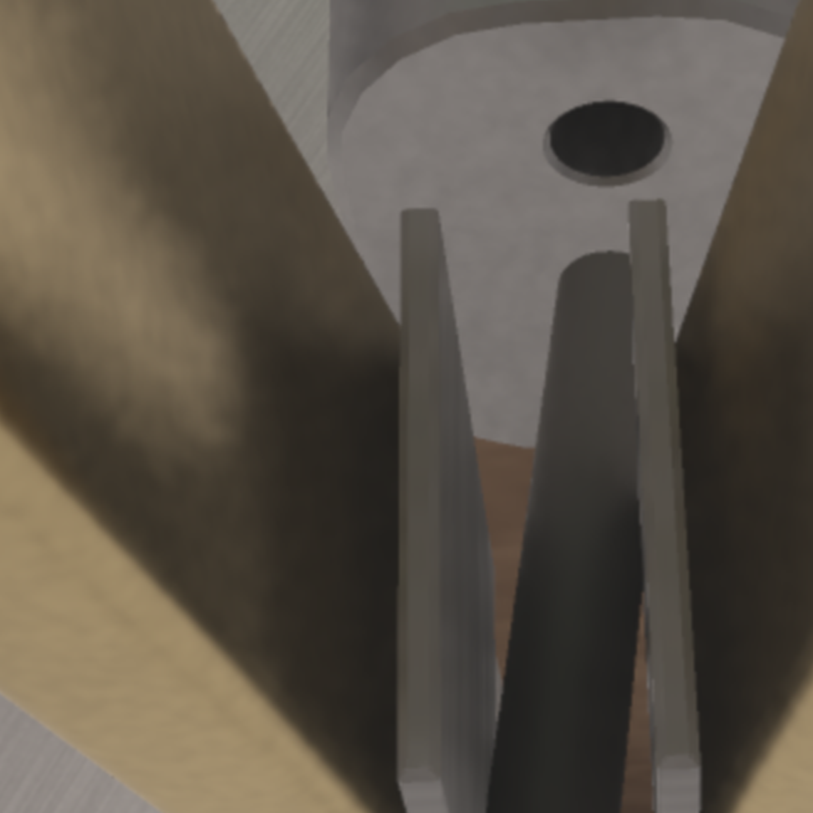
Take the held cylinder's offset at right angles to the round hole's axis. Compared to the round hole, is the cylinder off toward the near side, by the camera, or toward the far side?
Toward the near side, 2.1 mm.
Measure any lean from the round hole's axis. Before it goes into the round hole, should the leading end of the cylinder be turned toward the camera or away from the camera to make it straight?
toward
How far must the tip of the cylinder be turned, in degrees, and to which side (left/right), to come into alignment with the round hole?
6.8 degrees, left
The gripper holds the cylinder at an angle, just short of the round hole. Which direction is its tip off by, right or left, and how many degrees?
Right, 6.8 degrees
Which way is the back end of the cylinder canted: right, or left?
It's canted left.
